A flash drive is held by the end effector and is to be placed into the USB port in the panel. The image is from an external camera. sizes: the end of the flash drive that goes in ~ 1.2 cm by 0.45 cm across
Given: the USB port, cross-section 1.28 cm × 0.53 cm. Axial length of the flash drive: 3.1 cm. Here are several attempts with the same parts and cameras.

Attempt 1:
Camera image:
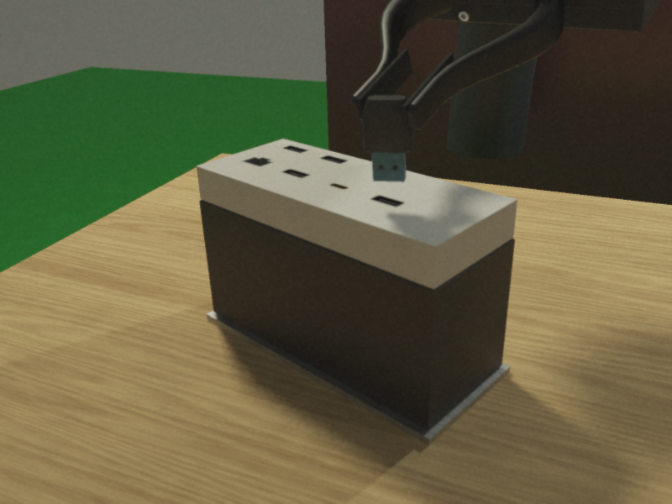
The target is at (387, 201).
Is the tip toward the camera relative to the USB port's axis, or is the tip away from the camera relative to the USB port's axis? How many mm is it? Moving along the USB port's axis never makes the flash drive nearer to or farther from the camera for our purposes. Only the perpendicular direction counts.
6.1 mm toward
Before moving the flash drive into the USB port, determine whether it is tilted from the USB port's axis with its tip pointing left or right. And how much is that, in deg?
2° right
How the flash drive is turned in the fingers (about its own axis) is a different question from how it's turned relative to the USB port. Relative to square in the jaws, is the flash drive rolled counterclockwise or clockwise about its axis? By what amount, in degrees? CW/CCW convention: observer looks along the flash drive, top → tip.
24° counterclockwise
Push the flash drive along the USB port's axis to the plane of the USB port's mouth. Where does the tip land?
(389, 206)

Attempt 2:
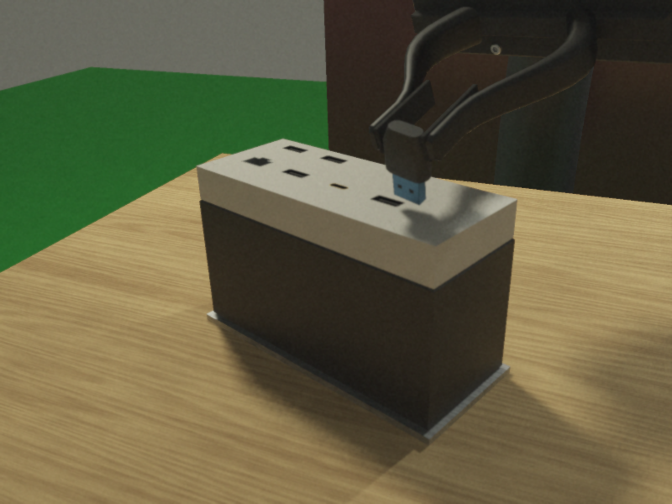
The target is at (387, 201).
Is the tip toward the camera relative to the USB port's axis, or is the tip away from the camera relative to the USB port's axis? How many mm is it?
7.5 mm toward
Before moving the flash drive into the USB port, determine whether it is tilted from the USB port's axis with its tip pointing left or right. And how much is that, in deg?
4° right
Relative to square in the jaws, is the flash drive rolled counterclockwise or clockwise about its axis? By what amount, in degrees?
1° clockwise
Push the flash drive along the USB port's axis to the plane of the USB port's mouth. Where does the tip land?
(409, 208)

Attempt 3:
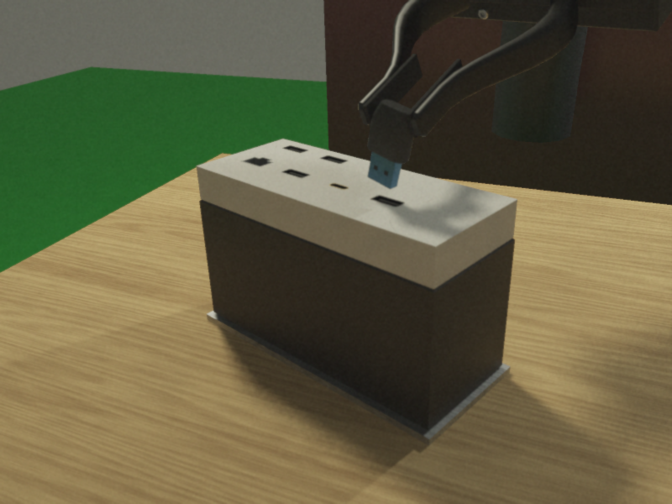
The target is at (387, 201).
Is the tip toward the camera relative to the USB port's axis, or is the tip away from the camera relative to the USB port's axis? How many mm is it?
2.6 mm away
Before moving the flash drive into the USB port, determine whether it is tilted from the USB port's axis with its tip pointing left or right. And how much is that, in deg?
10° left
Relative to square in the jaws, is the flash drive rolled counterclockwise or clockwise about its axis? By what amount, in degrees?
0°
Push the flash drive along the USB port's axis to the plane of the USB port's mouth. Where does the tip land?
(381, 198)

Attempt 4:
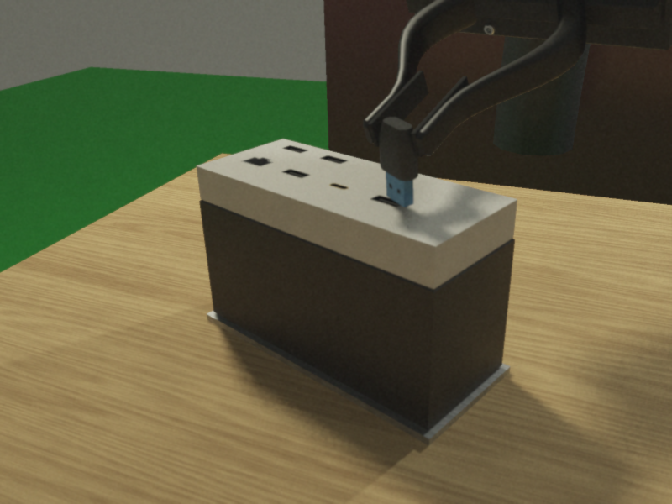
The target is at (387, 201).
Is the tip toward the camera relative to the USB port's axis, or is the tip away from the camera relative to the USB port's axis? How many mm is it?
5.4 mm toward
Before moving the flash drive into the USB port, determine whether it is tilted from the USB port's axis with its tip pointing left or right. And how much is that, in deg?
3° right
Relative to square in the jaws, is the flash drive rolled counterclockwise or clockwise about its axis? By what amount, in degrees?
17° clockwise
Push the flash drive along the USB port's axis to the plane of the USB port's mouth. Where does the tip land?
(399, 206)

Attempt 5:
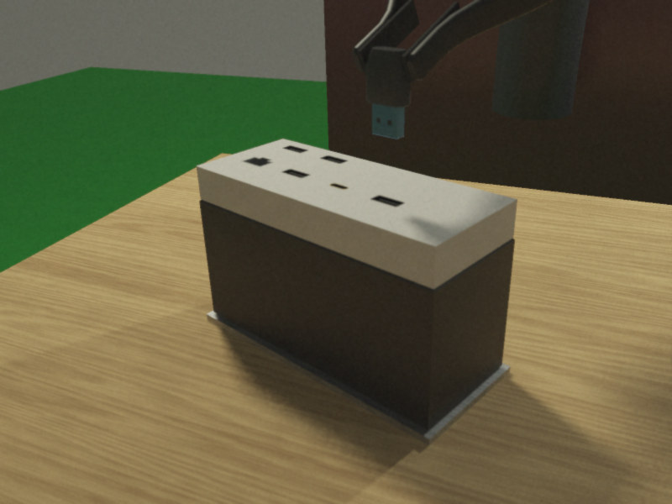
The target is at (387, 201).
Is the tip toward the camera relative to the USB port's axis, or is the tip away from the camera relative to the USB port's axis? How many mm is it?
0.0 mm
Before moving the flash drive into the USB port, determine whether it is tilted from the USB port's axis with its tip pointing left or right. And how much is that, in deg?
0°
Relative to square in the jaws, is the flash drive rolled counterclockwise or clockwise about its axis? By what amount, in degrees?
0°
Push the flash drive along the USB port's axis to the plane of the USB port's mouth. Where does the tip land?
(387, 201)

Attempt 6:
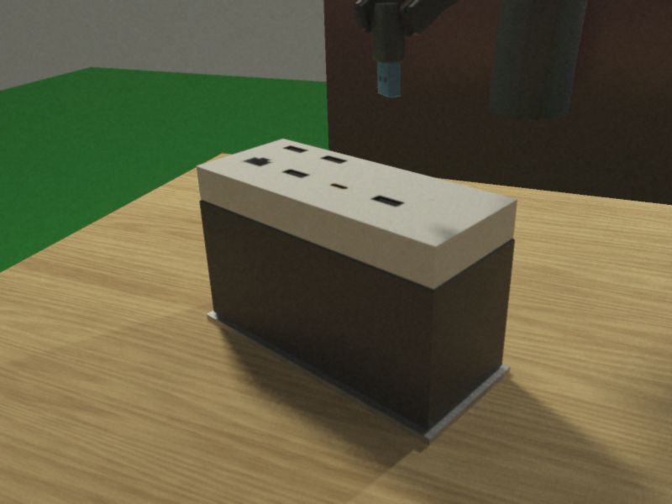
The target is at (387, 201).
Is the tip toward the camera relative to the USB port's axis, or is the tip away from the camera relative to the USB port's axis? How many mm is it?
1.7 mm away
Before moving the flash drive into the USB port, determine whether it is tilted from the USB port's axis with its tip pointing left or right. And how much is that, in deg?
2° right
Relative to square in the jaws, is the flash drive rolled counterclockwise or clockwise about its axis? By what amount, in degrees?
31° clockwise
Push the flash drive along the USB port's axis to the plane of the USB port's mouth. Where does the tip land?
(388, 199)

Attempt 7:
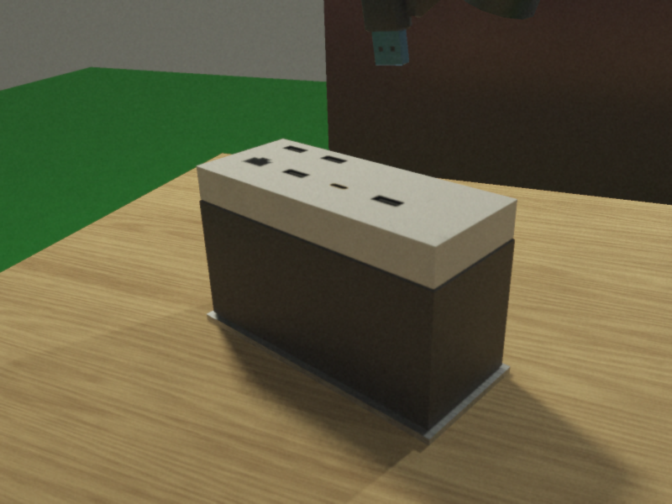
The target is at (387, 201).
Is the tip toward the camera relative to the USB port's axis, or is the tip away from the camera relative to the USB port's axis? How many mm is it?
1.6 mm away
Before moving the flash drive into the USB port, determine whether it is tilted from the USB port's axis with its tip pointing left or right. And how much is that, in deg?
7° right
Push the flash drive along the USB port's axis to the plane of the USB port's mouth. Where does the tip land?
(390, 199)

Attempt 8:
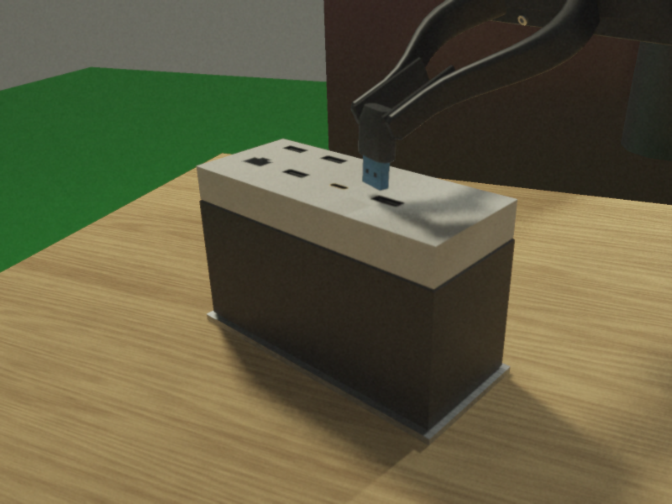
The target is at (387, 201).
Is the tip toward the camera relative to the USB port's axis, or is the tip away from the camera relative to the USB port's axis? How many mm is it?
5.4 mm away
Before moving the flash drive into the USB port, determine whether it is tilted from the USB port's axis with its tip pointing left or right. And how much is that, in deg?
2° left
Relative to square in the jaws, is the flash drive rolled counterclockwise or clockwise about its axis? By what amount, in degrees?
4° counterclockwise
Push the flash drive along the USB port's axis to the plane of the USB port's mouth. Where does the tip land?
(375, 195)
